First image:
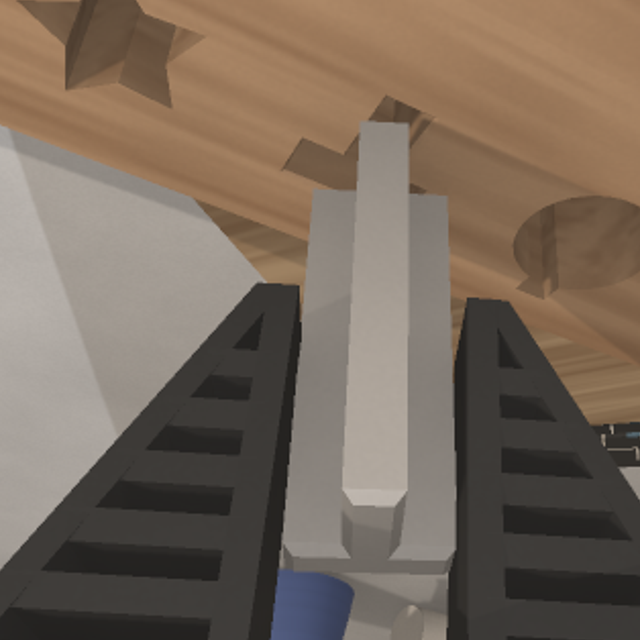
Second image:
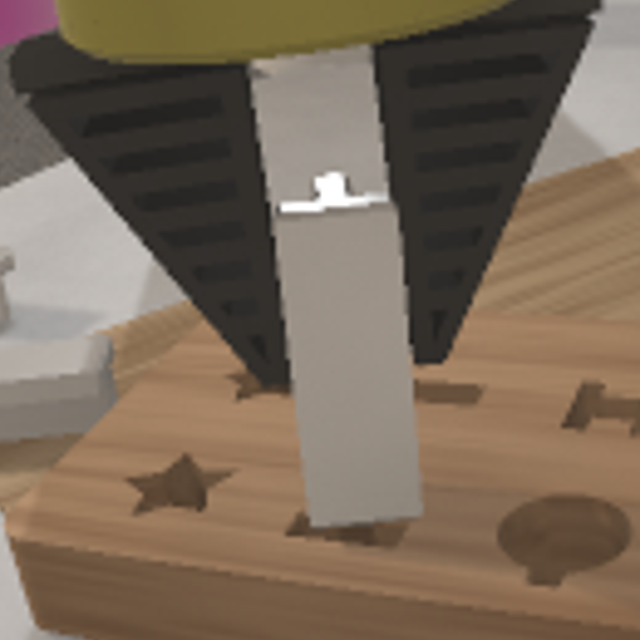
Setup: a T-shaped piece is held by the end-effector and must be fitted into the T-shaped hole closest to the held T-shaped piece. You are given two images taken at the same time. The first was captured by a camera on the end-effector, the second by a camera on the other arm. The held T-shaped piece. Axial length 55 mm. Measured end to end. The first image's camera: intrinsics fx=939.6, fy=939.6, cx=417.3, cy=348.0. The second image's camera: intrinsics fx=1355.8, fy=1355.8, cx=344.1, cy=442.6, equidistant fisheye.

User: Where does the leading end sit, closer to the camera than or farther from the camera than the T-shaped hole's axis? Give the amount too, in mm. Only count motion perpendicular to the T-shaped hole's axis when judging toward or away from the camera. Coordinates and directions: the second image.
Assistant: 1 mm closer
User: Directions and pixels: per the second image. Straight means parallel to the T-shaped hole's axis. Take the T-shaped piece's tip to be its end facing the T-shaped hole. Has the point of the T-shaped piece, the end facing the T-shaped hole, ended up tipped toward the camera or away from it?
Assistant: Toward the camera
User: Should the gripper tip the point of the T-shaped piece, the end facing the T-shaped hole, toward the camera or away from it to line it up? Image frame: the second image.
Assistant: Away from it
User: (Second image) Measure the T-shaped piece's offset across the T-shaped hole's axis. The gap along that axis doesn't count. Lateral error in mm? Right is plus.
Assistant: 1 mm
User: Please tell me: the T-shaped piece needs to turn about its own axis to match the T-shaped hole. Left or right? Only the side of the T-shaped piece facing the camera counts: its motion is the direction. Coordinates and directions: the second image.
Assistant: left
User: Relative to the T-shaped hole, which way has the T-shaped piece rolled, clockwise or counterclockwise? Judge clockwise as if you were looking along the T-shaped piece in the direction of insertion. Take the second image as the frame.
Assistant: counterclockwise
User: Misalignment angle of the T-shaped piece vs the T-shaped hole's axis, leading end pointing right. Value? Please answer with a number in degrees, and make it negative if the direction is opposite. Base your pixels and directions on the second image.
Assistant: -2.0
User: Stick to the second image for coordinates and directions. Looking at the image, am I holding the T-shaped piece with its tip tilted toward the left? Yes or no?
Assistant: Yes
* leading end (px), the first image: (381, 169)
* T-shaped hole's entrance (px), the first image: (376, 155)
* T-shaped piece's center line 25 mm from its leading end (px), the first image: (377, 313)
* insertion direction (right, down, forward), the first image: [0.04, -0.83, 0.55]
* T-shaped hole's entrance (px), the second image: (359, 508)
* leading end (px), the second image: (363, 499)
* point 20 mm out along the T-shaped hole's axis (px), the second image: (345, 407)
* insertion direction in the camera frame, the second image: [0.13, 0.85, 0.51]
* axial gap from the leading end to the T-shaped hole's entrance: 2 mm
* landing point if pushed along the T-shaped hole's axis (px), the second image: (364, 509)
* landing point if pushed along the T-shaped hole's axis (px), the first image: (382, 158)
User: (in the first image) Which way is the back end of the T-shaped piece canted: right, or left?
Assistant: It's canted right.
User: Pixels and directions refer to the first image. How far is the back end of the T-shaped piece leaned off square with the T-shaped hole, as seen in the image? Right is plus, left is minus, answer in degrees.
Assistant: 2.0°
